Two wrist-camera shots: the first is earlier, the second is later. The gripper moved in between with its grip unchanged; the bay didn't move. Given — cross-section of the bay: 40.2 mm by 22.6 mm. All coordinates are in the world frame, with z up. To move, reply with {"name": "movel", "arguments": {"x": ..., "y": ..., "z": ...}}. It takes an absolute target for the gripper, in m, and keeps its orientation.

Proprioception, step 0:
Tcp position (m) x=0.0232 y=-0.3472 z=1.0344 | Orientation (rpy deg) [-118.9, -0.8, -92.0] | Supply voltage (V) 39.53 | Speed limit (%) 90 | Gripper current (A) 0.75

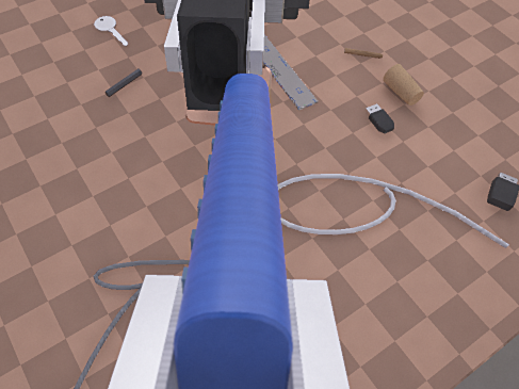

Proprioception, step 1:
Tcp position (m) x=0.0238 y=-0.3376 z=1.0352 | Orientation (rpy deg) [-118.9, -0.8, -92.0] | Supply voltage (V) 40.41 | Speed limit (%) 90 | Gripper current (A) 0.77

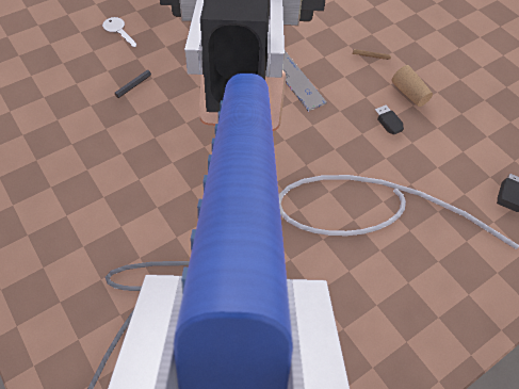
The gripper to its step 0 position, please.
{"name": "movel", "arguments": {"x": 0.0232, "y": -0.3472, "z": 1.0344}}
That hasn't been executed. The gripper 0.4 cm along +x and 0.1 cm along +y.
{"name": "movel", "arguments": {"x": 0.0278, "y": -0.3366, "z": 1.0352}}
